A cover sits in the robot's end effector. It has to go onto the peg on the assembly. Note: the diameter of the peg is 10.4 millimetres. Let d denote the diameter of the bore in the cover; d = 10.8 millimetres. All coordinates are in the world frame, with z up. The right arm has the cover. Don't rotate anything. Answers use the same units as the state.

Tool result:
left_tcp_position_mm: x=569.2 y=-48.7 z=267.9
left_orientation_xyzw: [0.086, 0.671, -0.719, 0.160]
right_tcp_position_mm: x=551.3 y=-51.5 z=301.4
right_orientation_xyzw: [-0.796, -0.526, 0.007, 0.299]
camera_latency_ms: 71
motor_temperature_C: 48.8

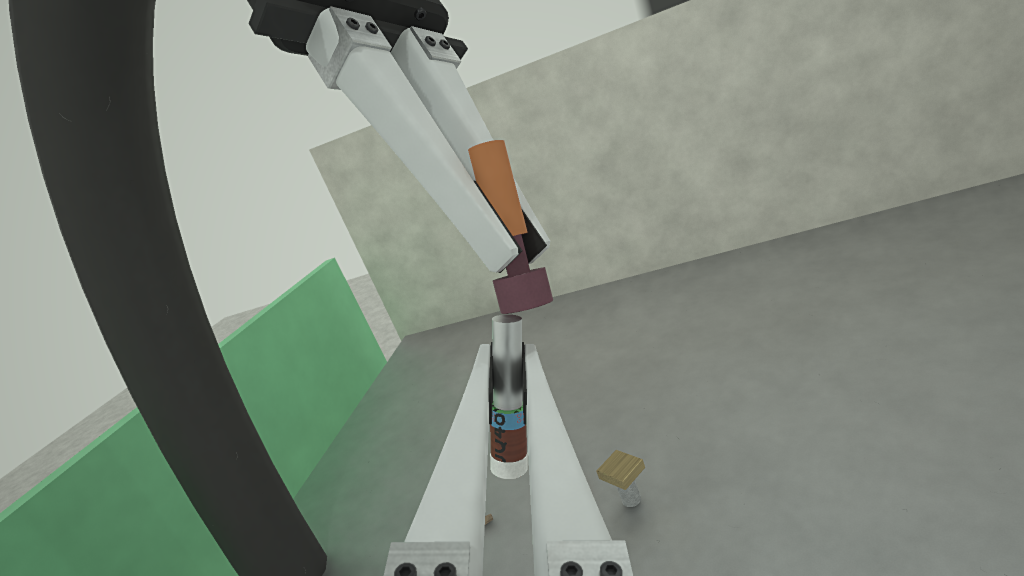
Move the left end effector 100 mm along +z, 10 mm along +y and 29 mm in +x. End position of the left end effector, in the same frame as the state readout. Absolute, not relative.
x=598.2 y=-38.7 z=367.9
